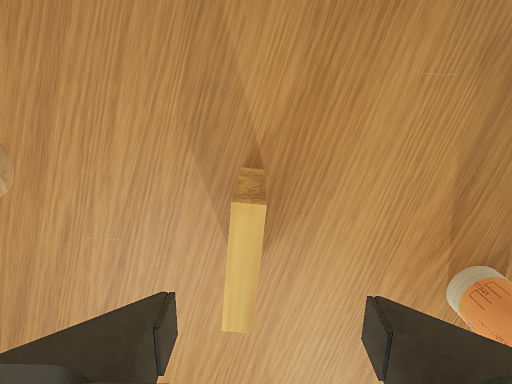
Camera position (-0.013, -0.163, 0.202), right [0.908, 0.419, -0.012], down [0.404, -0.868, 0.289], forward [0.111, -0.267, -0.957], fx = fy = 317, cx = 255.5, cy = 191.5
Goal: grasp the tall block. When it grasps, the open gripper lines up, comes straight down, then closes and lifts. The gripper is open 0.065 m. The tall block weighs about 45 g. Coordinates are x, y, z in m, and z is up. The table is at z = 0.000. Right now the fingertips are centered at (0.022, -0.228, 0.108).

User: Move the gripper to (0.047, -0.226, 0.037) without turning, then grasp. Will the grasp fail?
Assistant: Yes

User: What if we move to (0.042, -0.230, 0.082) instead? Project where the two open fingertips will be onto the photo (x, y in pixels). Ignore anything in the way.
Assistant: (234, 295) and (384, 298)

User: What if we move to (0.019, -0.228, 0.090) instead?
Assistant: (183, 282) and (344, 285)

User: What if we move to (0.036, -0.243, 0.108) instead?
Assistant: (199, 358) and (377, 362)

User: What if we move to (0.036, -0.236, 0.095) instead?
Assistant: (212, 320) and (375, 324)
